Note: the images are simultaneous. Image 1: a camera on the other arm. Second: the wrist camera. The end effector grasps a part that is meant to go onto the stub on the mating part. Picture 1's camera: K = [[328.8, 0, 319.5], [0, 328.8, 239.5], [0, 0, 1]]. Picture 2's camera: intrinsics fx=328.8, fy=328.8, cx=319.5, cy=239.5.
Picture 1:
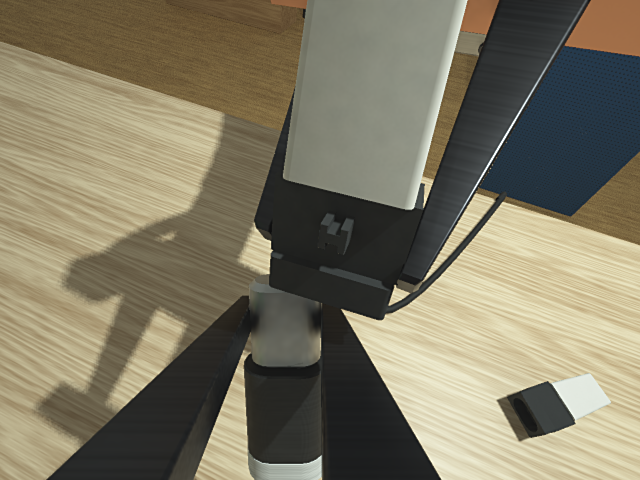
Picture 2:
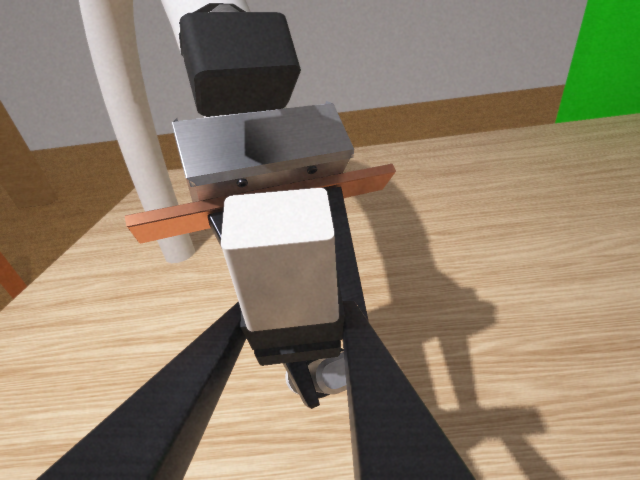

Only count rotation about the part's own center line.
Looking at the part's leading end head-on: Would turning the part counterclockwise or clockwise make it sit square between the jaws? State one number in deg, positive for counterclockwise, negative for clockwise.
7.3
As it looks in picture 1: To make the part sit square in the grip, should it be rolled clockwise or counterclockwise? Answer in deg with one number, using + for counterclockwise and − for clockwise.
-7.3
